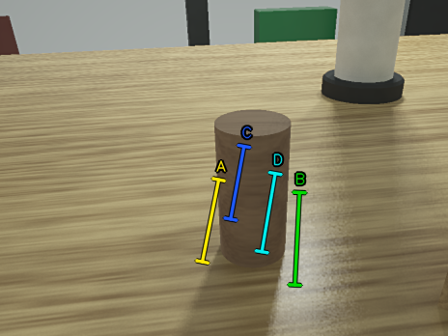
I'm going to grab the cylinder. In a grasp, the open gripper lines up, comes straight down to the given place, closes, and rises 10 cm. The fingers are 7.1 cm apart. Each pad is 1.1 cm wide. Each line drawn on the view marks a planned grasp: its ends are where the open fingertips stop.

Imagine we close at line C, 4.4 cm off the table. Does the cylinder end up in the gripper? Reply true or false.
true
